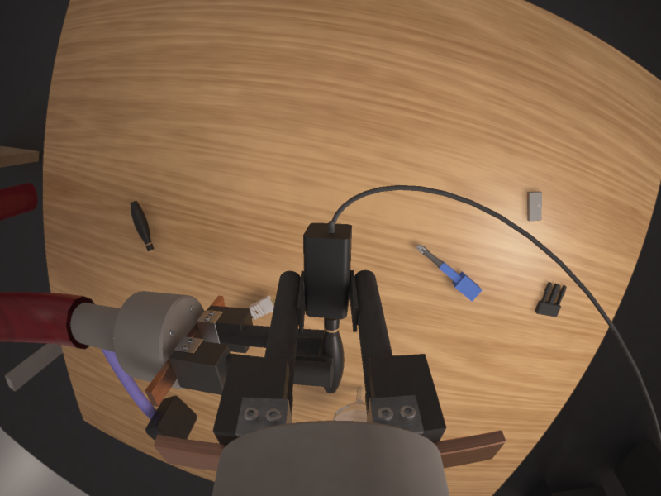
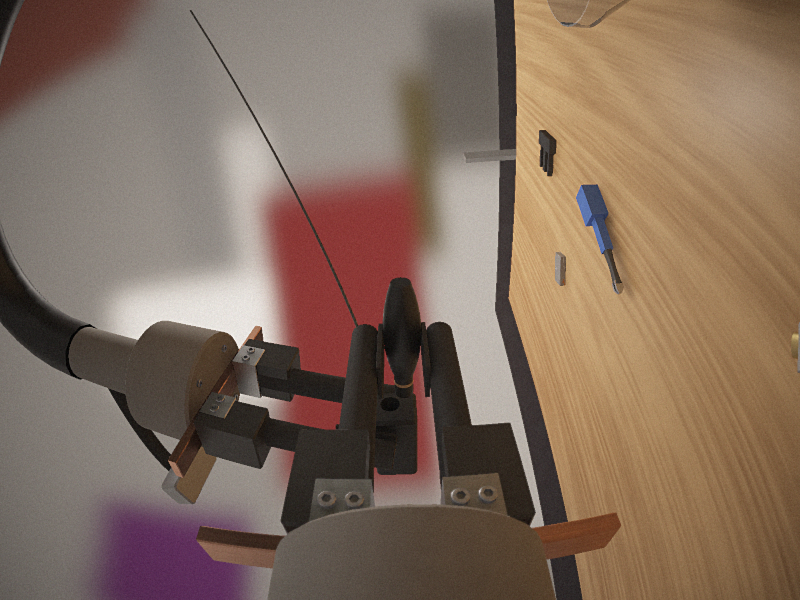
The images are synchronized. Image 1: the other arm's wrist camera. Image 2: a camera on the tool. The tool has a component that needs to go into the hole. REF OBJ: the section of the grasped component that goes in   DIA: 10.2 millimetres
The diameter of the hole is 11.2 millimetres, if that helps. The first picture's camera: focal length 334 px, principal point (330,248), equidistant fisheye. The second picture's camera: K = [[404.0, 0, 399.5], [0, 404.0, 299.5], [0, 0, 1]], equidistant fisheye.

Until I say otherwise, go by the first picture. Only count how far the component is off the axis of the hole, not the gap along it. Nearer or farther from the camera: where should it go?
nearer
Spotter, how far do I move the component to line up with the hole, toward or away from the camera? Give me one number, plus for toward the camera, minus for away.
+8 mm
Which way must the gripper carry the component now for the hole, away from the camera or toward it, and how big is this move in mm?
Toward the camera, 8 mm.
